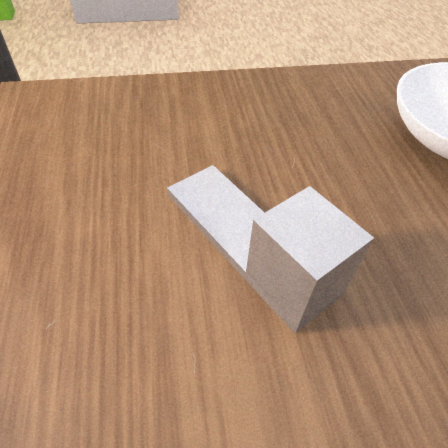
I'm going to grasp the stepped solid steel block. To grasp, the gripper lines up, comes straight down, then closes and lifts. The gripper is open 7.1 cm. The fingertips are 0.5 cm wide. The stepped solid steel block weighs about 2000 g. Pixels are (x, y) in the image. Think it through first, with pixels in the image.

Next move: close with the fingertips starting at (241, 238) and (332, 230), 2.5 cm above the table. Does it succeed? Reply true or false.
Way in: clear.
The fingers overlap it by 4.6 cm from their tips.
They meet a corner or a slope.
That's too steep for friction to hold.
Answer: false
